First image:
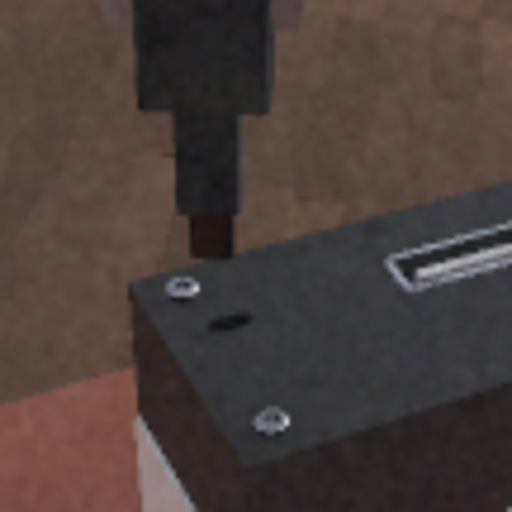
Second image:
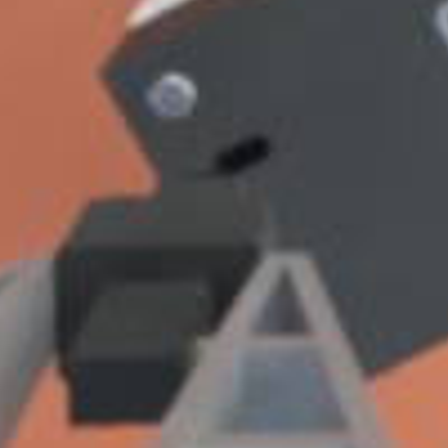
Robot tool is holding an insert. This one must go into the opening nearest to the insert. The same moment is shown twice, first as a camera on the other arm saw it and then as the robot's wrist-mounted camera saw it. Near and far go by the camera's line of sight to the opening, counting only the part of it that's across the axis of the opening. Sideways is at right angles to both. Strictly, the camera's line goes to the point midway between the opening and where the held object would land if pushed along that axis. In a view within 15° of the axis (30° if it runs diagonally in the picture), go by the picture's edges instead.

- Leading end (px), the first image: (212, 255)
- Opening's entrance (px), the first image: (229, 323)
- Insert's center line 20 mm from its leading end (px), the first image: (208, 117)
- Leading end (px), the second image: (211, 182)
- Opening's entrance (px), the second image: (241, 156)
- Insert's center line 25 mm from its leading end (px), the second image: (178, 261)
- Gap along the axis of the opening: 10.5 mm
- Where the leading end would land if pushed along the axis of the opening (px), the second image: (224, 152)
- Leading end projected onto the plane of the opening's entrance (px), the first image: (215, 321)
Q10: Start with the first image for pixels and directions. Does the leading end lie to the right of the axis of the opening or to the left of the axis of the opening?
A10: Left
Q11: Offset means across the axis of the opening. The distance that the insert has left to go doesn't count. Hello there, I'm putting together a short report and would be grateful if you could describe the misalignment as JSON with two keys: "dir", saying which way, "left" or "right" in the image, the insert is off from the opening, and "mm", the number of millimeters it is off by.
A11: {"dir": "left", "mm": 1.7}
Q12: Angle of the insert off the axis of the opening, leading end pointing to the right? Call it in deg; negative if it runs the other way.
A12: -1
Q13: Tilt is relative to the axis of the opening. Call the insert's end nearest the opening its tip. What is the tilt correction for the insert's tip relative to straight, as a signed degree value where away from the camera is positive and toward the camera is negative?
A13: +2°
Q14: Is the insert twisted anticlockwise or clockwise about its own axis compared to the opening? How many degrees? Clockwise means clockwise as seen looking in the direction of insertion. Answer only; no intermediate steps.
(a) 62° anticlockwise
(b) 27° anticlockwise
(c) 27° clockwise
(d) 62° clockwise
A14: c
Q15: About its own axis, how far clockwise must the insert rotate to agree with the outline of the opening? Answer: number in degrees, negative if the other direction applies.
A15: -27
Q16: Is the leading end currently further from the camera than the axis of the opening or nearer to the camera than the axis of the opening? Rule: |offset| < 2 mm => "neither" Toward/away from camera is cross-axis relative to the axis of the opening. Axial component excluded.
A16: neither
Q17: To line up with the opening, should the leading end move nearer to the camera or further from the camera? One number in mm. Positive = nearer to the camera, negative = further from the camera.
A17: +0.6
